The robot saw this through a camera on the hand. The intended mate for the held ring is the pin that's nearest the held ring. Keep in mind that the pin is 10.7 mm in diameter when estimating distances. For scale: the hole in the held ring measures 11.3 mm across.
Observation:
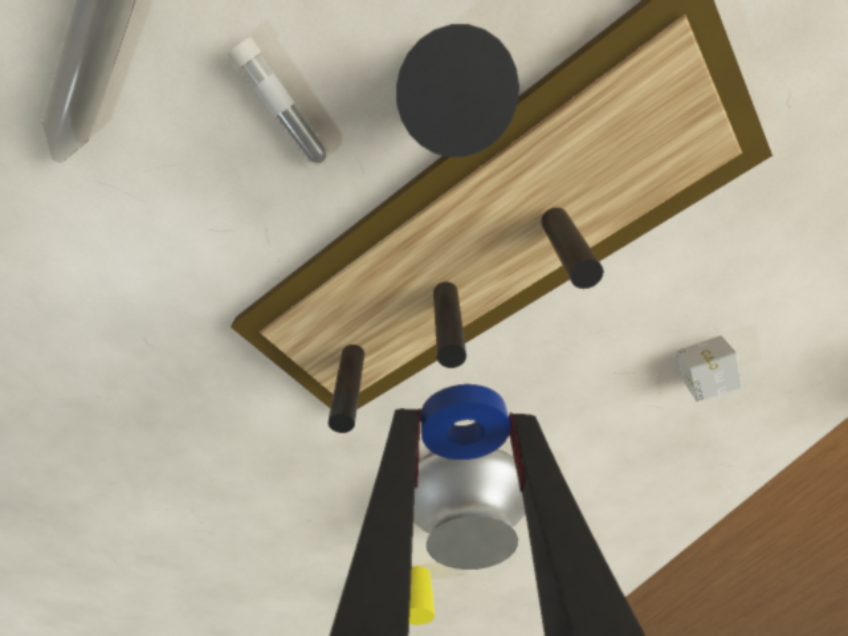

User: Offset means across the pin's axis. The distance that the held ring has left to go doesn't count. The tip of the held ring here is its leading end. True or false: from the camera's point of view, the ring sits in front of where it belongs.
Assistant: True
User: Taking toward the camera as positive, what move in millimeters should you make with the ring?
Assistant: -1.8 mm
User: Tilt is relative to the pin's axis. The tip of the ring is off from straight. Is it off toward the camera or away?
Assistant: toward
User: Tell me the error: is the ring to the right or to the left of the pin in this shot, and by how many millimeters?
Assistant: To the right, 1.8 millimeters
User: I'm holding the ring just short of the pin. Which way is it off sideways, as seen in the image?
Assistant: Right.
